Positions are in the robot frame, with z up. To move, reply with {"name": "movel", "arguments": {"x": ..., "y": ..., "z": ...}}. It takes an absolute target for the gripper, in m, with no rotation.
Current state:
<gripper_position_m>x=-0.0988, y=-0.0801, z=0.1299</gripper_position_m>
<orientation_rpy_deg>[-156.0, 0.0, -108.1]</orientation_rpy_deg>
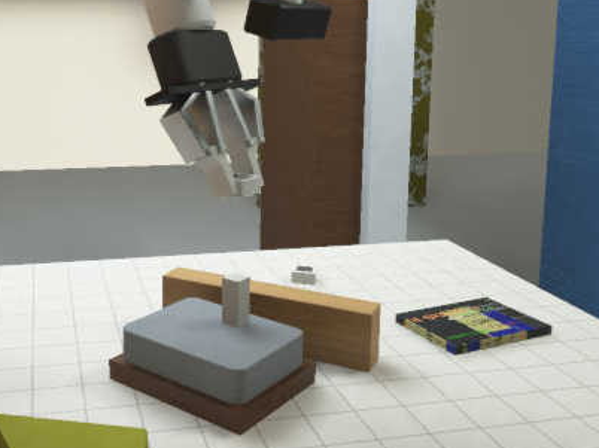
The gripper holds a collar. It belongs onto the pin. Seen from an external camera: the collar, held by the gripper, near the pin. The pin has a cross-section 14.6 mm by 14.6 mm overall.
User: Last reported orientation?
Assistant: [-156.0, 0.0, -108.1]
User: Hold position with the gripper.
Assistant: {"name": "movel", "arguments": {"x": -0.0988, "y": -0.0801, "z": 0.1299}}
